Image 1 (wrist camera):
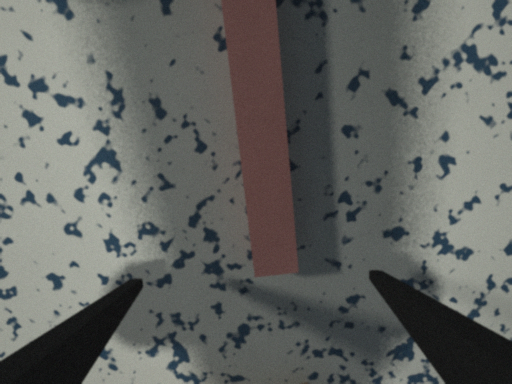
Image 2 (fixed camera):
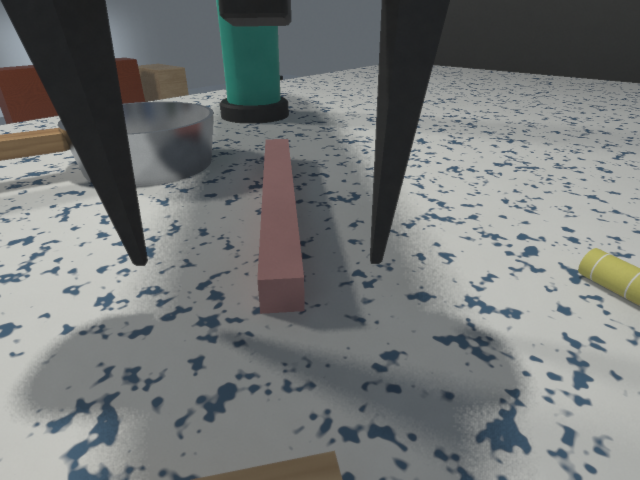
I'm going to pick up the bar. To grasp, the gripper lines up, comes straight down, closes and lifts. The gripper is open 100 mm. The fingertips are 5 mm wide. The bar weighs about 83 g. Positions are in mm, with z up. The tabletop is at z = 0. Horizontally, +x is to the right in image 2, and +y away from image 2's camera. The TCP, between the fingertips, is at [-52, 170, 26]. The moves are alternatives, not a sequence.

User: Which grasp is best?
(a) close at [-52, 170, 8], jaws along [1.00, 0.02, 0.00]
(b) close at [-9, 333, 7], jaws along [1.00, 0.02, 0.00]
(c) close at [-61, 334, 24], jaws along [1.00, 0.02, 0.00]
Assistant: (a)

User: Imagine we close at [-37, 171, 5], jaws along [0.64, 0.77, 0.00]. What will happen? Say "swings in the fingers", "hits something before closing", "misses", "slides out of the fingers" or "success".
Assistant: slides out of the fingers

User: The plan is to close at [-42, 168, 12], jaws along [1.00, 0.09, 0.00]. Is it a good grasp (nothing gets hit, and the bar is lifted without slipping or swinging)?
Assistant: Yes.

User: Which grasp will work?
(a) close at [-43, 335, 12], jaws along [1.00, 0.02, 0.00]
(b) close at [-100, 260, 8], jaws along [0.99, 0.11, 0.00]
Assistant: (a)

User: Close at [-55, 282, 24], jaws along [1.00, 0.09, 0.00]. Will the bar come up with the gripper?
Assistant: No.

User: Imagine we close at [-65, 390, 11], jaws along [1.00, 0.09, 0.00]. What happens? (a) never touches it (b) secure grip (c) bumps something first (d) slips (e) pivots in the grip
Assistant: c

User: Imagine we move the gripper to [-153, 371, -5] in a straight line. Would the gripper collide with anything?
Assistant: Yes.
